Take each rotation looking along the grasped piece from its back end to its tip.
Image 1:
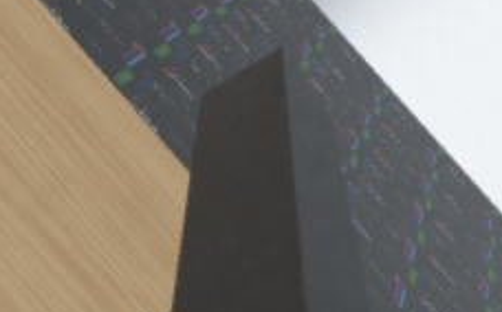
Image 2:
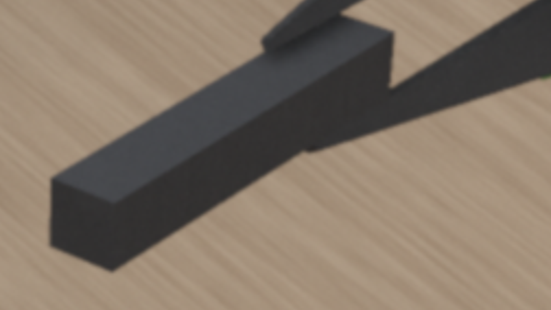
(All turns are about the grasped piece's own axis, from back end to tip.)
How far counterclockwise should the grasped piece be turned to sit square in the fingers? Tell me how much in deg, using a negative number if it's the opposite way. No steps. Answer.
-32
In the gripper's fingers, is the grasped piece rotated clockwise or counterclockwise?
counterclockwise
